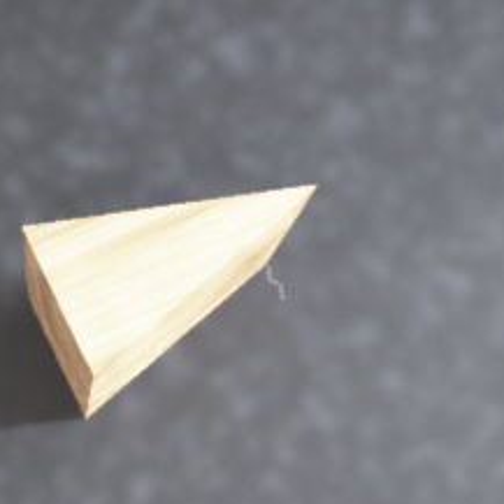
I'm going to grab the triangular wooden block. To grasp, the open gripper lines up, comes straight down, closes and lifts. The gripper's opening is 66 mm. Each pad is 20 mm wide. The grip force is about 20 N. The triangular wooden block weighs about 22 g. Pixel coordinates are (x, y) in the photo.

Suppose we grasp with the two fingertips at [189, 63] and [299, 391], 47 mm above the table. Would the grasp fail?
Yes
